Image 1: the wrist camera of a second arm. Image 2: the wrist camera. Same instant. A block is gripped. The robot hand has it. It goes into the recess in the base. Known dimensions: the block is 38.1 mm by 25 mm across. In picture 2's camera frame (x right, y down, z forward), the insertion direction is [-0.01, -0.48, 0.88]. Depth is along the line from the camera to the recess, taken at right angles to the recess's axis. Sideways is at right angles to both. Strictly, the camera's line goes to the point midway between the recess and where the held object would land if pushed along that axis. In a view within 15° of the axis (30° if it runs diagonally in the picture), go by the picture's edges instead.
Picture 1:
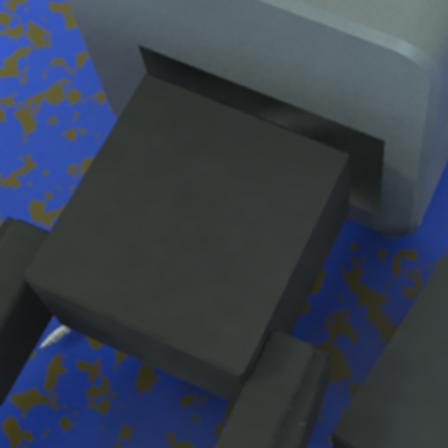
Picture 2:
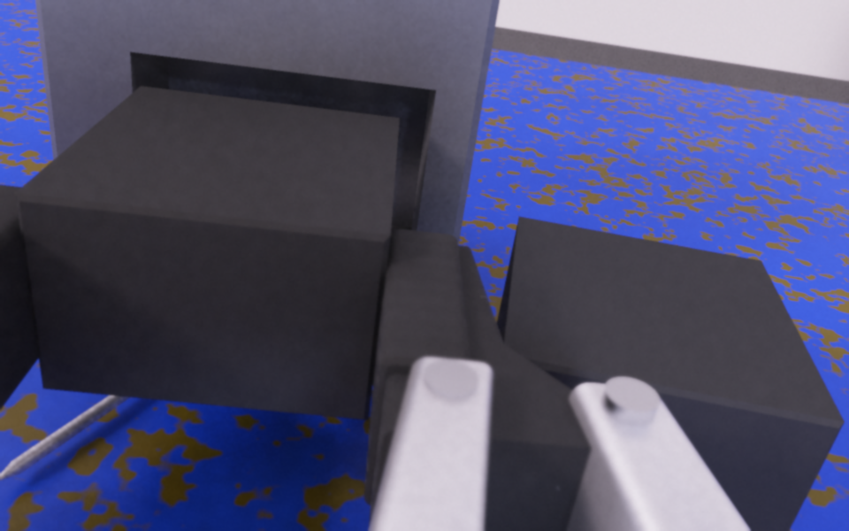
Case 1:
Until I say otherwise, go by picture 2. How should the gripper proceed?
It's lined up and straight, so push it straight in.
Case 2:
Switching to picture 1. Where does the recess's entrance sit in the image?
[264, 134]
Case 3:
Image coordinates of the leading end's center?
[252, 142]
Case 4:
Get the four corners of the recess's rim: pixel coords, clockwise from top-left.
[137, 44], [384, 140], [379, 216], [165, 129]
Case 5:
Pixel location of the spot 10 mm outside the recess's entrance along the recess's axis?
[240, 181]
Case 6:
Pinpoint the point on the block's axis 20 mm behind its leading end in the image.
[200, 239]
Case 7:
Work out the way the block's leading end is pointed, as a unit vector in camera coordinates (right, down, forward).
[0.40, -0.81, 0.43]
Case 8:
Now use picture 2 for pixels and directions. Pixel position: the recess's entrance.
[281, 171]
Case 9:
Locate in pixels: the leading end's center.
[269, 178]
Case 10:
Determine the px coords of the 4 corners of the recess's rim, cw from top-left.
[129, 51], [436, 90], [410, 274], [141, 245]
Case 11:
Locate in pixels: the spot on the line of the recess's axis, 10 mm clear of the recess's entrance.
[270, 197]
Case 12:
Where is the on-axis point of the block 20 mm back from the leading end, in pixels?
[243, 236]
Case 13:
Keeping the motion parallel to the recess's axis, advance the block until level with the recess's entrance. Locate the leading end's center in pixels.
[272, 173]
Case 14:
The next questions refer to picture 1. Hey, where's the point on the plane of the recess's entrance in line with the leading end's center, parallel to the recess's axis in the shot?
[257, 133]
